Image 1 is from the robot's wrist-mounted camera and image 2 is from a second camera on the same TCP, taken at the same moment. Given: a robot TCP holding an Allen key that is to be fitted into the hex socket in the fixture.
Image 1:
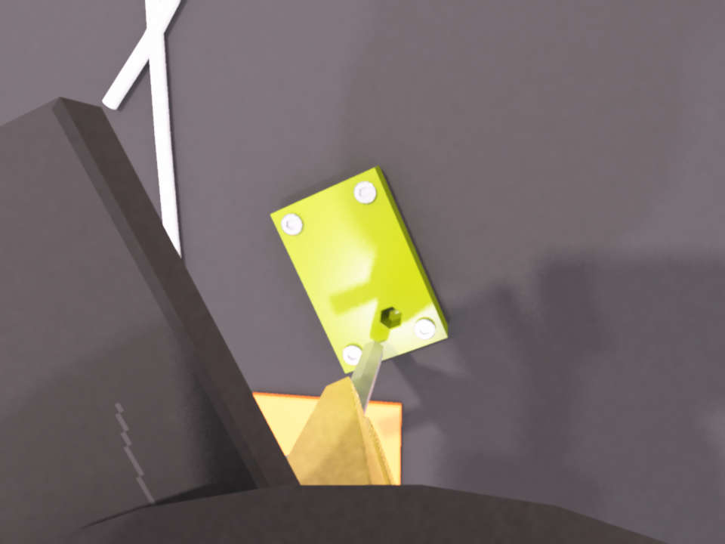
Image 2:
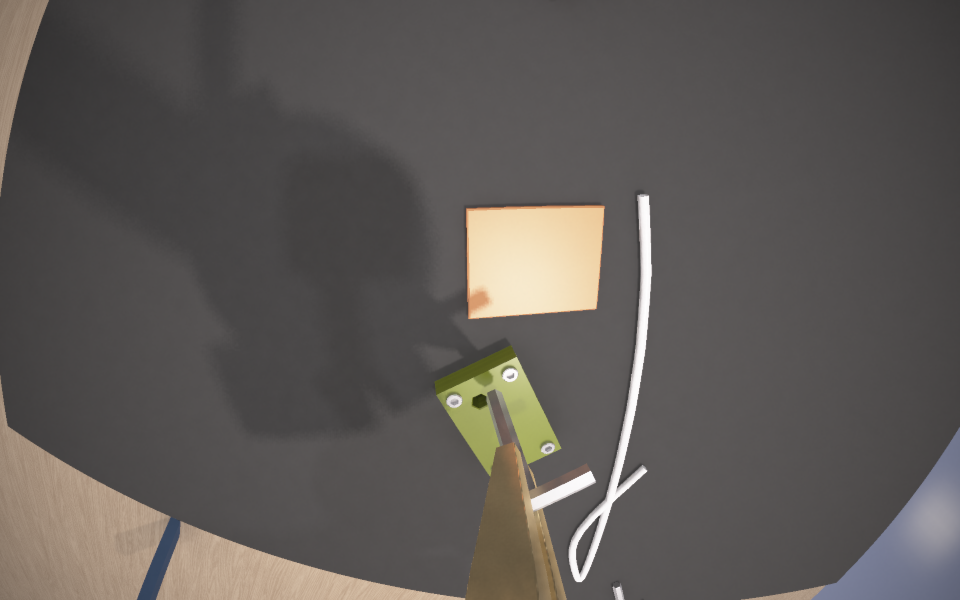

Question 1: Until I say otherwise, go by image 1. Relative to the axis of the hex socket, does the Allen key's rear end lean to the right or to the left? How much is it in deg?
0 degrees
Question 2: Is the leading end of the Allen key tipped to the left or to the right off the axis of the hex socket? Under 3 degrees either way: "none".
none
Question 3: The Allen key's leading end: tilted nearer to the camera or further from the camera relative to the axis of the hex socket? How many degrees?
0 degrees
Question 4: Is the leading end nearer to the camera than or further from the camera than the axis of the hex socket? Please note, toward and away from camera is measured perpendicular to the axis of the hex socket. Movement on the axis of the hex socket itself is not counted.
Further
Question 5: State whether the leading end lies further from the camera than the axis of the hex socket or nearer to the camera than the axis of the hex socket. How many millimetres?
Further, 8.7 mm
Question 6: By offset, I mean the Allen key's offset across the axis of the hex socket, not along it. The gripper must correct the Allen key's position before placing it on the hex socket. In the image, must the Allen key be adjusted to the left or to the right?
To the right
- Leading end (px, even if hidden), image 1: (374, 349)
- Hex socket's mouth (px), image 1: (390, 318)
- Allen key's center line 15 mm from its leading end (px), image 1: (366, 370)
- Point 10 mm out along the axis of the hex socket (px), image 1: (386, 329)
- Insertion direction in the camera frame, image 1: [0.16, -0.25, 0.95]
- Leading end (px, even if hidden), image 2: (493, 395)
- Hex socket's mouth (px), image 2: (480, 401)
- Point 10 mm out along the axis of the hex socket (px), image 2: (484, 415)
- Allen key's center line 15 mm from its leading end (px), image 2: (501, 418)
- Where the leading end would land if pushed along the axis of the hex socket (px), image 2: (490, 385)
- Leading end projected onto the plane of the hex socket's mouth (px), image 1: (377, 340)
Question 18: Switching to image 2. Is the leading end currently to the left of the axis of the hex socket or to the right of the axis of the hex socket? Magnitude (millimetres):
Right, 5.9 mm
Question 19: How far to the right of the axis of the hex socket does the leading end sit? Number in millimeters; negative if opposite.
5.9
